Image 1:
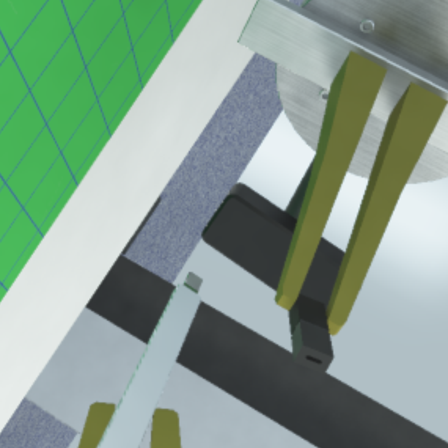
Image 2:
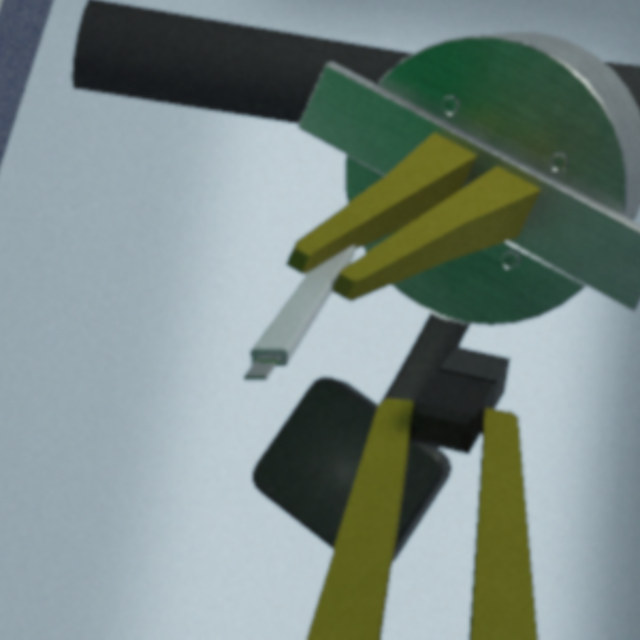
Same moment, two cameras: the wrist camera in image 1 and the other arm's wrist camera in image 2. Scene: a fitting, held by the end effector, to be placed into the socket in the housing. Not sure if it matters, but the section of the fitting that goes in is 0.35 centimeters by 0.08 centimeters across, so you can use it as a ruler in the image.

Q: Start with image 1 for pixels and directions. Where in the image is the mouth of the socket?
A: (313, 359)
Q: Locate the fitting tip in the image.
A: (195, 276)
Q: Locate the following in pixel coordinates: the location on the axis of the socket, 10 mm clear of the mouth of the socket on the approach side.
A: (317, 387)
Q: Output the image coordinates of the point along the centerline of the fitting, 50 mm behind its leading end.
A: (137, 404)
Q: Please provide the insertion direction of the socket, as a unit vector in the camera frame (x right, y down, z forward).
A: [0.10, -0.35, 0.93]
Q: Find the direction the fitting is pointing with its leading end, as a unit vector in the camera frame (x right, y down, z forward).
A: [0.25, -0.29, 0.92]
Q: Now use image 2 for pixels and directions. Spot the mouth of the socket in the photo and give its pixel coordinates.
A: (481, 368)
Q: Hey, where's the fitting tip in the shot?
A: (255, 378)
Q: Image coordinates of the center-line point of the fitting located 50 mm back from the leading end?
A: (317, 286)
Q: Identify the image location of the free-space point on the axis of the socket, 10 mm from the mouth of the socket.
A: (495, 348)
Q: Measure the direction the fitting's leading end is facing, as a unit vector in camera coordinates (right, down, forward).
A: [-0.05, 0.08, -1.00]
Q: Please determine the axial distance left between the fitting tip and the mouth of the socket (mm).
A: 0.4 mm
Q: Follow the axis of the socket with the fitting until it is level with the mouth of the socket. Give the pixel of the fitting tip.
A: (253, 379)
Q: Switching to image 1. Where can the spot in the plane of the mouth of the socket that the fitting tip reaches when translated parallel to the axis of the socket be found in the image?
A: (195, 275)
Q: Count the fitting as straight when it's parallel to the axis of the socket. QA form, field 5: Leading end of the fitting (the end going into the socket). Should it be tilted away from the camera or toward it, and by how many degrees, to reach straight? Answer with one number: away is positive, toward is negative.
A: -4°
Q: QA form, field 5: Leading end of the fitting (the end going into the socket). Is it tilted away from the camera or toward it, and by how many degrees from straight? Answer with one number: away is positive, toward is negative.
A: 4°
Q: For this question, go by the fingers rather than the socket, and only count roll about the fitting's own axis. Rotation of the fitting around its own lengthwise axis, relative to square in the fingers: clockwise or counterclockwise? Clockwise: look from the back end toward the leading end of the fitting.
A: Clockwise
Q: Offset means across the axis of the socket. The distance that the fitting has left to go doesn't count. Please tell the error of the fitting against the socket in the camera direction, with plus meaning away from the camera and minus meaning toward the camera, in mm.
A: -21.4 mm
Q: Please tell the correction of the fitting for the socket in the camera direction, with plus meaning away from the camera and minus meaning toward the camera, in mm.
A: +21.4 mm
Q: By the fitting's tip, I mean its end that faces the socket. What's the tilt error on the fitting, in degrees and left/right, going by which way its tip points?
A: 8° right
